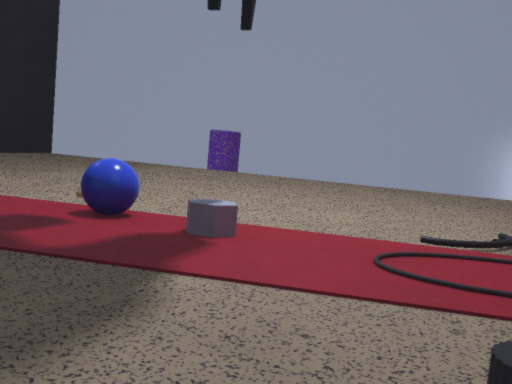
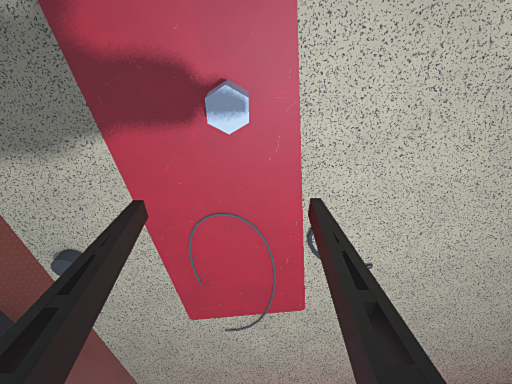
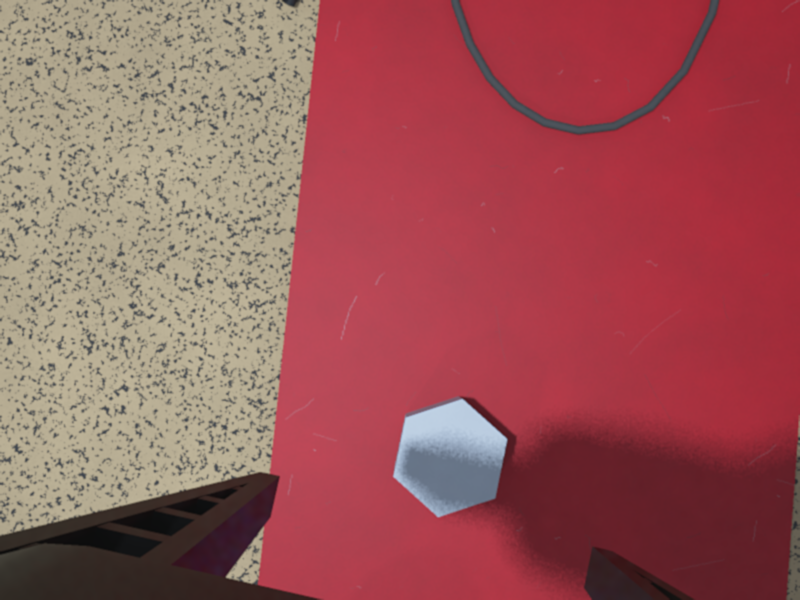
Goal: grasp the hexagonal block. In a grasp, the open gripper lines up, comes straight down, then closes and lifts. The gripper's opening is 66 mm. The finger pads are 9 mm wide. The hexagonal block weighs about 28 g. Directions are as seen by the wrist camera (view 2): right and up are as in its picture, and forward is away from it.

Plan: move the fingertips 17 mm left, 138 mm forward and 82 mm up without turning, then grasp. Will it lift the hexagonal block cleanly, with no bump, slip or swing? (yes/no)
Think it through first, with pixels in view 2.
Open fingertips: (191, 112) and (260, 112)
Their height above the table: 10 mm
Way in: clear.
The fingers overlap it by 15 mm from their tips.
Width at the pads: 37 mm
Once gripped, the pads press on it head-on.
Weight: about 28 g
Center of mass: (228, 107), 6 mm horizontally from the middle of where it's gripped
The pads can hold that.
Answer: yes

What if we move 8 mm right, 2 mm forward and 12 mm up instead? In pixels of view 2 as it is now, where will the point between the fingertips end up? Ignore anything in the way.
(248, 179)

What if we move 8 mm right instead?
(246, 207)
